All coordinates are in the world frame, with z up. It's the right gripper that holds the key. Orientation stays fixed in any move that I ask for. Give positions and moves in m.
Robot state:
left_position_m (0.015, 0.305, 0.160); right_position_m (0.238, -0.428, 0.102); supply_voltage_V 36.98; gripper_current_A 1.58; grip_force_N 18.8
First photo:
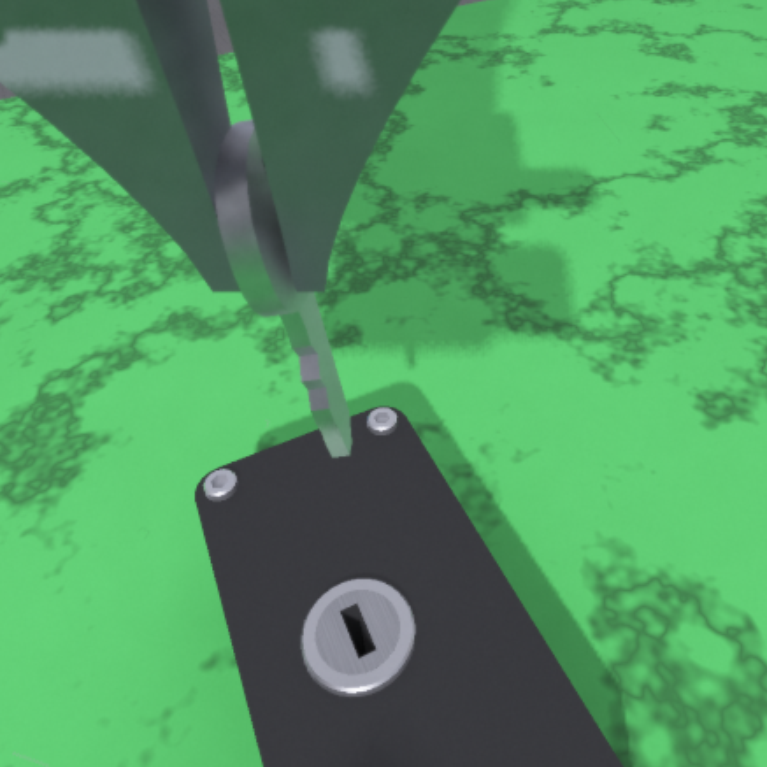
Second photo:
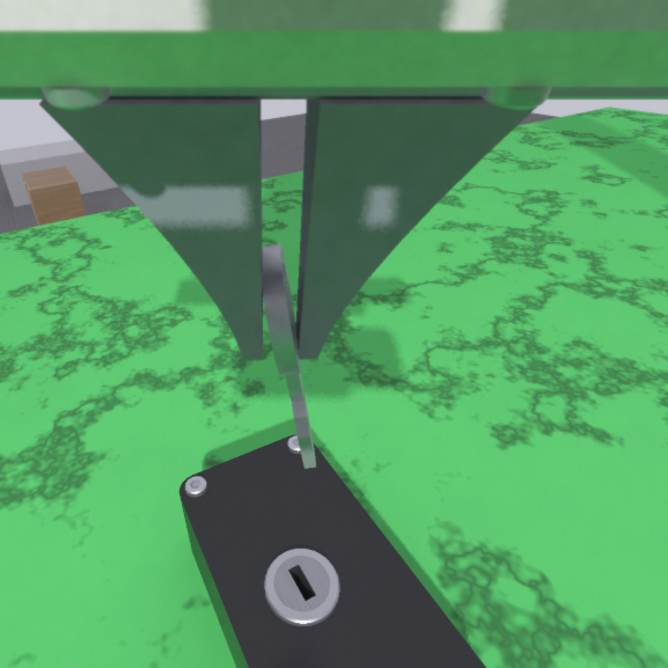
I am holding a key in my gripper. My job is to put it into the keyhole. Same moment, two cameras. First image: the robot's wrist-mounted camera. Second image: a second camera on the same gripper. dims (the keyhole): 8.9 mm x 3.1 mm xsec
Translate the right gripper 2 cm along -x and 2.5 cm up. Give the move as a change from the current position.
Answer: (-0.020, 0.000, 0.025)
